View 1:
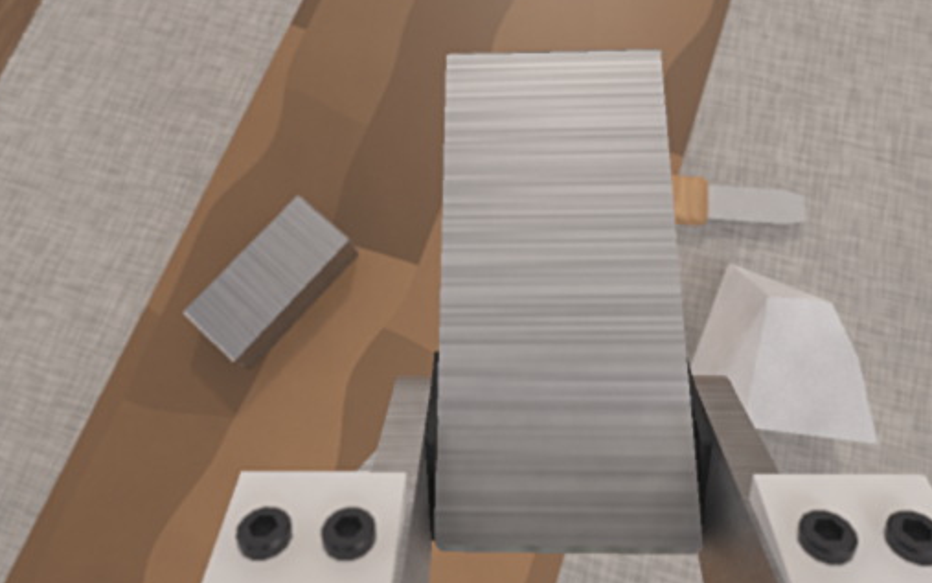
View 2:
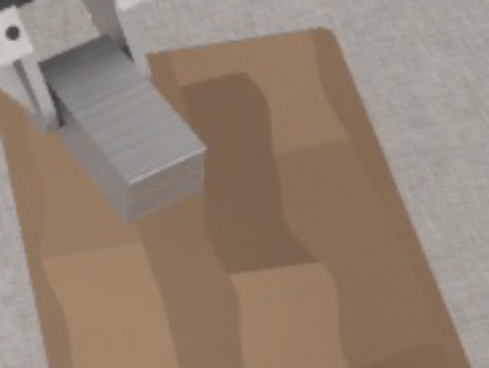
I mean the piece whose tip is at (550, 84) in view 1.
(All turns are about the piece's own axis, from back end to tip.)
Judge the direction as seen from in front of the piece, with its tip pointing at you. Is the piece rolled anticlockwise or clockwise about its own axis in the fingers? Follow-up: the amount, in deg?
Clockwise, 2 deg
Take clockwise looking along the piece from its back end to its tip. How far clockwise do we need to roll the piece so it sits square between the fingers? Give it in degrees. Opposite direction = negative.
+2
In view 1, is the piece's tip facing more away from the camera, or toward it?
Away
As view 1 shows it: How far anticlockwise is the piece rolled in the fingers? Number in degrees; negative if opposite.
+2
